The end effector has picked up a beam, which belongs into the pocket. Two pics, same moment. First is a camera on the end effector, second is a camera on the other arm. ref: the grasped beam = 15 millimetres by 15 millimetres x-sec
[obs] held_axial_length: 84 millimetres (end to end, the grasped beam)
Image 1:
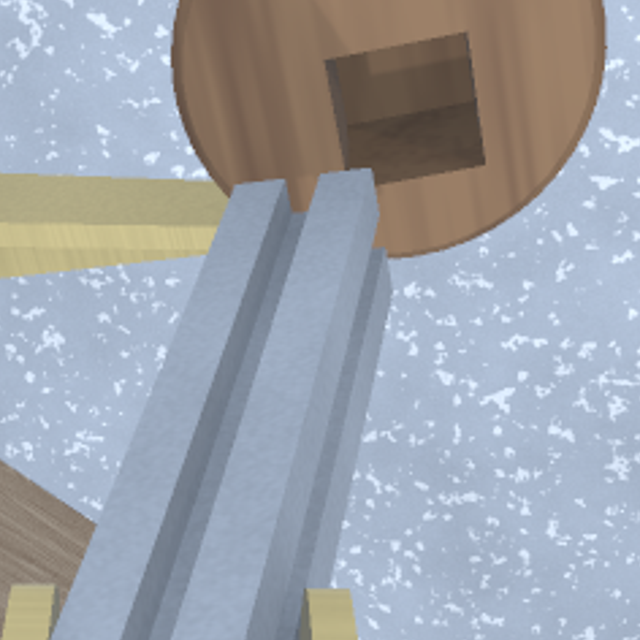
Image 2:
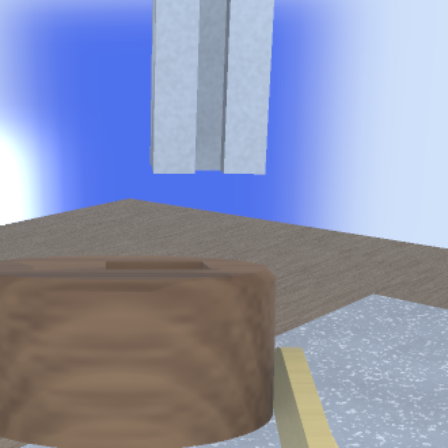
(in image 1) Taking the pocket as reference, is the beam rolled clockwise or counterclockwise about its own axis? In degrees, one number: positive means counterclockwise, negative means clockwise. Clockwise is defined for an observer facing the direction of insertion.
0

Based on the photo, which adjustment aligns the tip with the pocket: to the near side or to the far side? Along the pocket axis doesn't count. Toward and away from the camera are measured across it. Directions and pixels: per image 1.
near side

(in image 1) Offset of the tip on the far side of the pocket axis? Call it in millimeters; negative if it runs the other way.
7.9

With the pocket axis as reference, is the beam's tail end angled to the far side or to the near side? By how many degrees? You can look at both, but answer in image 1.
far side, 1°

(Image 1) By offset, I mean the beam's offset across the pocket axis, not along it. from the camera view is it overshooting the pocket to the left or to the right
to the left

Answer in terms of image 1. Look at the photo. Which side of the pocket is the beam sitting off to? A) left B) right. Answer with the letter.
A

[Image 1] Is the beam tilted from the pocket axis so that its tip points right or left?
right

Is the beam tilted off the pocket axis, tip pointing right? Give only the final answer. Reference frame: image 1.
yes
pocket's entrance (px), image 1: (406, 113)
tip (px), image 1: (315, 238)
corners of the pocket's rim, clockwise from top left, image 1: (324, 60), (467, 31), (486, 165), (348, 190)
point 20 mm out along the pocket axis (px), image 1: (413, 186)
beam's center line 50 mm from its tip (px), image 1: (233, 505)
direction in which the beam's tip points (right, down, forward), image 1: [0.20, -0.60, 0.78]
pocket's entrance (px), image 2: (155, 264)
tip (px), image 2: (204, 168)
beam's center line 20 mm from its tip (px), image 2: (208, 19)
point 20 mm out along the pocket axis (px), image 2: (156, 136)
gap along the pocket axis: 14.8 mm
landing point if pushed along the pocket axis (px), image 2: (202, 271)
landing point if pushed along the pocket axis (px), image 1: (316, 183)
